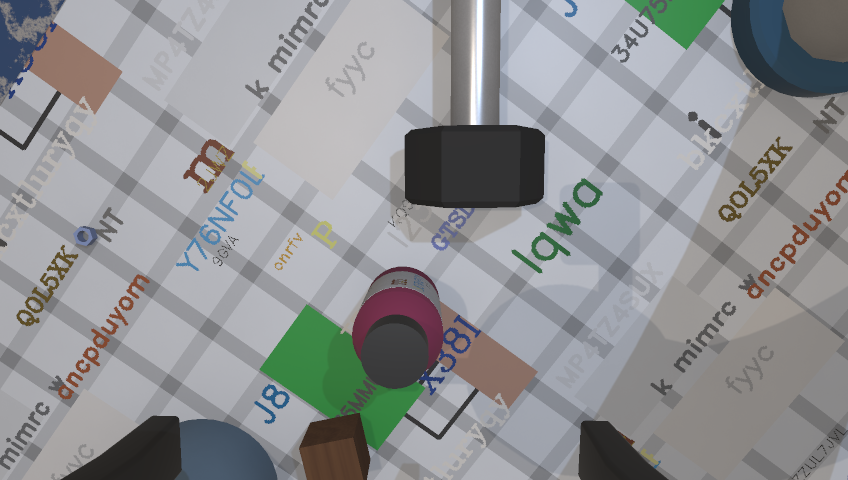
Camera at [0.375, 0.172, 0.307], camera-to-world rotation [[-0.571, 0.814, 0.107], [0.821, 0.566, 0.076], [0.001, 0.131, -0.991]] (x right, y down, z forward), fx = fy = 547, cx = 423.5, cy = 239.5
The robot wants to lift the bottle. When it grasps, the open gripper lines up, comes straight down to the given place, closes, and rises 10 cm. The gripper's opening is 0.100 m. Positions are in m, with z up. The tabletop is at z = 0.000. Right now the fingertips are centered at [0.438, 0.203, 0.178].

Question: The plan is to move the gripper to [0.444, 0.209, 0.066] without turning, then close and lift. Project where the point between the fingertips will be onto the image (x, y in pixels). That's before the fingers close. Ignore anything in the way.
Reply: [404, 340]

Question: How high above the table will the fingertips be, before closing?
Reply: 0.066 m

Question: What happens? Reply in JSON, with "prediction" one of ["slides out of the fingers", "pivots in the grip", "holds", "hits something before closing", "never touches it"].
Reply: {"prediction": "holds"}

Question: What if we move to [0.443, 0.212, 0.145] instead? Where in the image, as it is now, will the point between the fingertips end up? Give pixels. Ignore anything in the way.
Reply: [403, 423]

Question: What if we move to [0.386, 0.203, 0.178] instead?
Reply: [502, 279]

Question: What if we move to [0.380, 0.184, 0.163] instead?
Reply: [449, 210]

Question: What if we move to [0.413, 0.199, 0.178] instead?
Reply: [425, 360]
